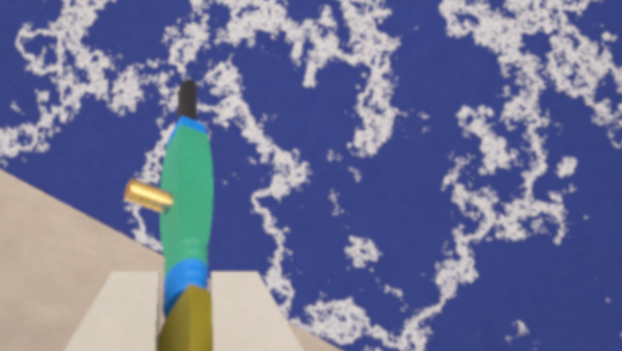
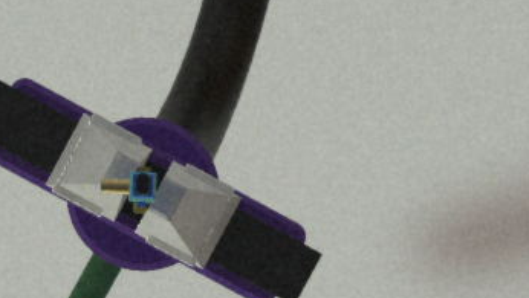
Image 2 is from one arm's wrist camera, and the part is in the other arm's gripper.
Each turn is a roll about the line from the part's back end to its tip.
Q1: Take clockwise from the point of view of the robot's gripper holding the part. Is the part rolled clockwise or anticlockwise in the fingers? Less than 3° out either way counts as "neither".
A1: Clockwise
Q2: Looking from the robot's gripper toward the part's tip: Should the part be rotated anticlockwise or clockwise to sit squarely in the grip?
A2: Anticlockwise
